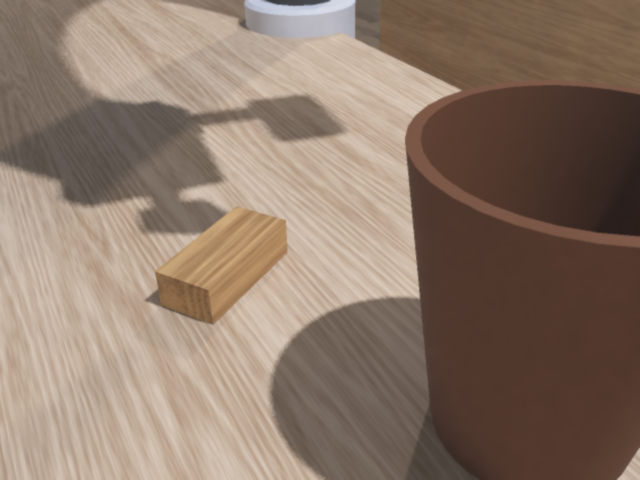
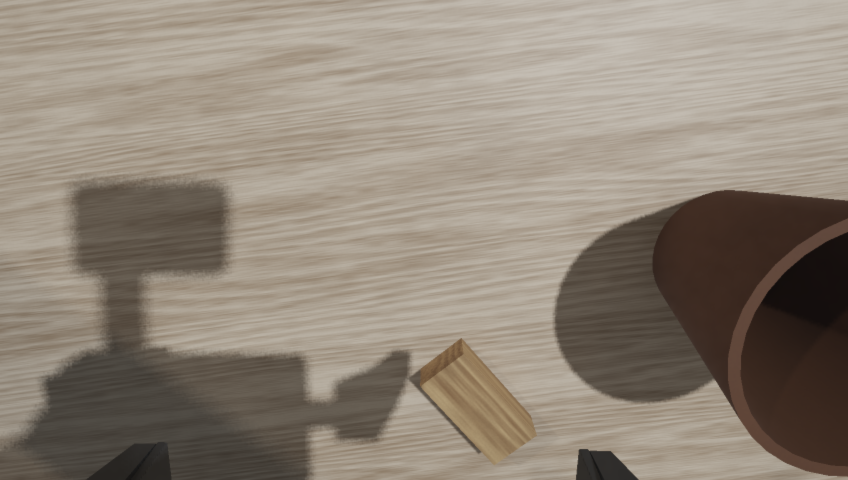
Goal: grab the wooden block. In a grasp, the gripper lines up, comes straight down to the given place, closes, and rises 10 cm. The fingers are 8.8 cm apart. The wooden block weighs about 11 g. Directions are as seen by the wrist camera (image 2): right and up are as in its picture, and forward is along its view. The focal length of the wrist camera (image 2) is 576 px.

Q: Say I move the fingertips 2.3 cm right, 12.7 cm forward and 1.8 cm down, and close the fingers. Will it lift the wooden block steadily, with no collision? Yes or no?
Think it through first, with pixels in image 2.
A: Open fingertips: [352, 390] and [553, 393]
Their height above the table: 0.5 cm
Way in: clear.
The fingers overlap it by 1.0 cm from their tips.
Width at the pads: 3.4 cm
Once gripped, the pads press on it about 5° from head-on.
Weight: about 11 g
Center of mass: [477, 401], 0.4 cm horizontally from the middle of where it's gripped
The pads can hold that.
Answer: Yes

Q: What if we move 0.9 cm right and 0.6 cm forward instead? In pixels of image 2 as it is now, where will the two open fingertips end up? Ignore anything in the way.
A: [224, 451] and [610, 457]
